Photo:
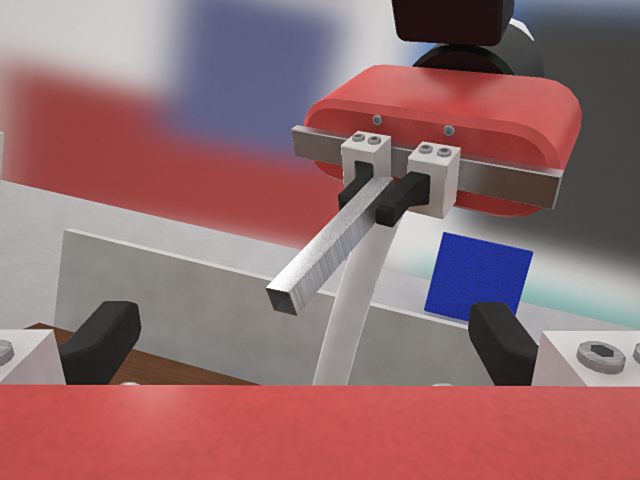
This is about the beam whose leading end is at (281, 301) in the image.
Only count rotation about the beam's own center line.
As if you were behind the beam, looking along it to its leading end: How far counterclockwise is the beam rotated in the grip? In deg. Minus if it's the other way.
-11
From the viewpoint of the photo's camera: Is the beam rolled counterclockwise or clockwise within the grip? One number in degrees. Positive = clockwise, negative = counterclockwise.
-11
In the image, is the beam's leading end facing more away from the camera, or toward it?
toward
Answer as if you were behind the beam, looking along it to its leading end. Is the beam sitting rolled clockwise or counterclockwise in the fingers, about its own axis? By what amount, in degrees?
clockwise, 11 degrees
